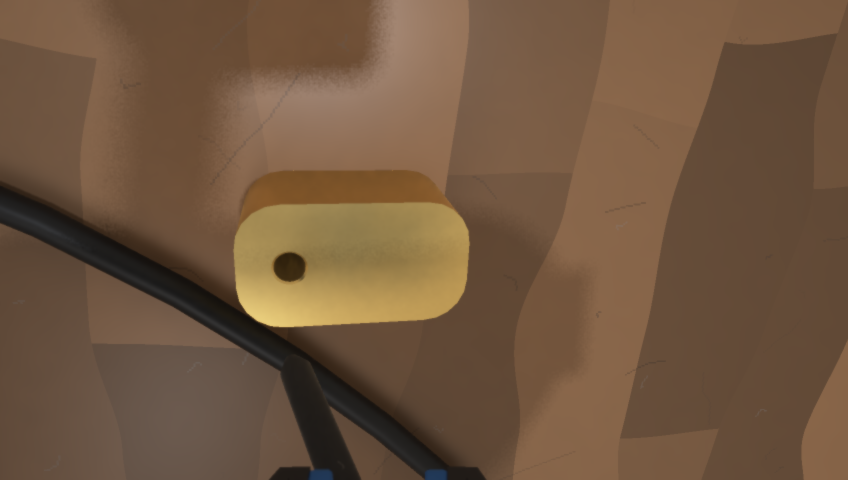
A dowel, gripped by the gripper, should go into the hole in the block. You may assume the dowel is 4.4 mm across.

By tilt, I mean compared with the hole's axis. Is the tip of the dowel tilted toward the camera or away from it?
toward
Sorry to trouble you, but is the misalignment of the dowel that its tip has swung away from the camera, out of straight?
No
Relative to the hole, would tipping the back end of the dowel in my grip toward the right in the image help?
No
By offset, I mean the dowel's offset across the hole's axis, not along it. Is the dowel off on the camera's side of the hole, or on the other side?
the other side
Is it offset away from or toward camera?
Away
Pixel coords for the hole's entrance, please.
(289, 268)
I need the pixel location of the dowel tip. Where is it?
(291, 360)
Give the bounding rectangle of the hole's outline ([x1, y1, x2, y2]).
[273, 253, 305, 282]
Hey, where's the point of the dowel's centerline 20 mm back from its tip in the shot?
(332, 462)
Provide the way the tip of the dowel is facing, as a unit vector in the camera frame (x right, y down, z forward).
[-0.41, -0.43, 0.80]
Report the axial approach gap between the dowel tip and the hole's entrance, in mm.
14.2 mm
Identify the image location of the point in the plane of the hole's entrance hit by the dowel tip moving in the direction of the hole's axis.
(292, 314)
